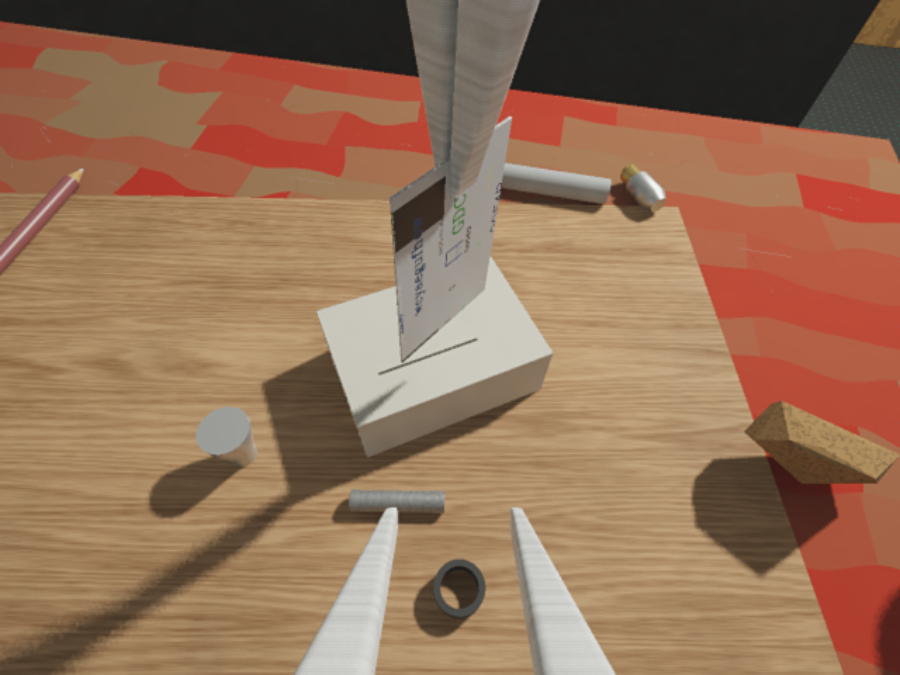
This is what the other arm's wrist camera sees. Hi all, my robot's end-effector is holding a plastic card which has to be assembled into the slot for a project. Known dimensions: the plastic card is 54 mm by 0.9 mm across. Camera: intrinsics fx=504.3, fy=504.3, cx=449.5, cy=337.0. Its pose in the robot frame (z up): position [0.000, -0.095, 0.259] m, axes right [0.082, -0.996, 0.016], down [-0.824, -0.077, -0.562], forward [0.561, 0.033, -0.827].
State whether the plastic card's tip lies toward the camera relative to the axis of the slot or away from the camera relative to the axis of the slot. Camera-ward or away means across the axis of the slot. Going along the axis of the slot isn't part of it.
toward

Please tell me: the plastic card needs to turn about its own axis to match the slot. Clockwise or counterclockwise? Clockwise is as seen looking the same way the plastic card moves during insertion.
clockwise

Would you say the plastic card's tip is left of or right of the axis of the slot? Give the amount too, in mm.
right, 7.7 mm

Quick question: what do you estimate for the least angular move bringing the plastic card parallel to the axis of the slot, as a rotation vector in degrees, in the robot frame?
[-2, 0, 0]

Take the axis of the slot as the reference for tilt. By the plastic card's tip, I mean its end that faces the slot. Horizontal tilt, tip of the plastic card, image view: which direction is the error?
Left

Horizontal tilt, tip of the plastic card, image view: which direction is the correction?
Right

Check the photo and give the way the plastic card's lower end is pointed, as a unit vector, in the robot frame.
[0.00, 0.03, -1.00]

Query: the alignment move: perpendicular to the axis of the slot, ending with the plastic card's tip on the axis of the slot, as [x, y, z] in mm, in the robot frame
[8.5, 8.6, 0.0]

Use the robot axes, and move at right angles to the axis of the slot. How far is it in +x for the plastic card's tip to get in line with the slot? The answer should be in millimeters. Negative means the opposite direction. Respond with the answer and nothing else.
8.5
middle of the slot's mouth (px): (429, 356)
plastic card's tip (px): (445, 324)
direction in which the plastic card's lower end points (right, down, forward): [-0.04, 0.56, 0.82]
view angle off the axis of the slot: 32 degrees
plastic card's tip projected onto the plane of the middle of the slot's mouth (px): (444, 371)
